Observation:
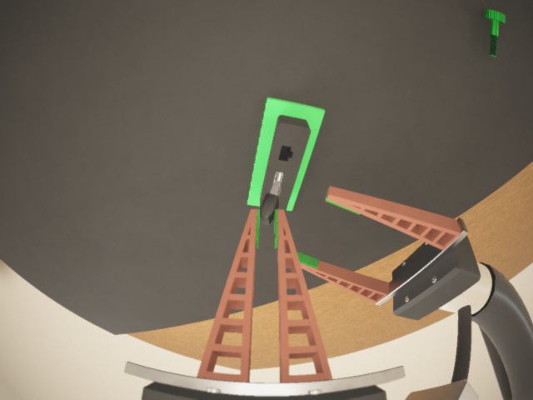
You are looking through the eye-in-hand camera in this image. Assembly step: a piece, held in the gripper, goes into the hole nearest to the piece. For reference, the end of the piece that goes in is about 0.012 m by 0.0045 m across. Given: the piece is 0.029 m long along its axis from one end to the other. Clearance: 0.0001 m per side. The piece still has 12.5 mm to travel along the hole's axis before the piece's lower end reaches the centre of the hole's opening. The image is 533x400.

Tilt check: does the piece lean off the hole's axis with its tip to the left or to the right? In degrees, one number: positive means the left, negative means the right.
-19.5
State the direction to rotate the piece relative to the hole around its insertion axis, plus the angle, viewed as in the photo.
clockwise, 10.0°
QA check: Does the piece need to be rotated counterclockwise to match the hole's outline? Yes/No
No
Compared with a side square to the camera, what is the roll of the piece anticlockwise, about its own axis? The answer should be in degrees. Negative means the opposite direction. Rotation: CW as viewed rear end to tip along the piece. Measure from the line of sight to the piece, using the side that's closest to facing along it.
12.1
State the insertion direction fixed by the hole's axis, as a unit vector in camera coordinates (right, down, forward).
[0.01, -0.63, 0.77]
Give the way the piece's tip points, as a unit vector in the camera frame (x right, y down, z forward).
[0.32, -0.80, 0.50]
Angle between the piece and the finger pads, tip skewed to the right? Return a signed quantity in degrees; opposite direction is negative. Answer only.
18.1
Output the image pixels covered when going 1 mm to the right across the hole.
1.3
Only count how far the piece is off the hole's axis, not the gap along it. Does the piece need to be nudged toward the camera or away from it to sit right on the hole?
Away from it
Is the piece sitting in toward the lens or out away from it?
in
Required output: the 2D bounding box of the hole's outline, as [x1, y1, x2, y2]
[273, 172, 282, 186]
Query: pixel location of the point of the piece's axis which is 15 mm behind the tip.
(271,203)
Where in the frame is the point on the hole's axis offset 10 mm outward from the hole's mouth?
(278,187)
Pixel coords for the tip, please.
(278,185)
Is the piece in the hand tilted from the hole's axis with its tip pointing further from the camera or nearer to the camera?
Nearer
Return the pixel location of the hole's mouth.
(277,179)
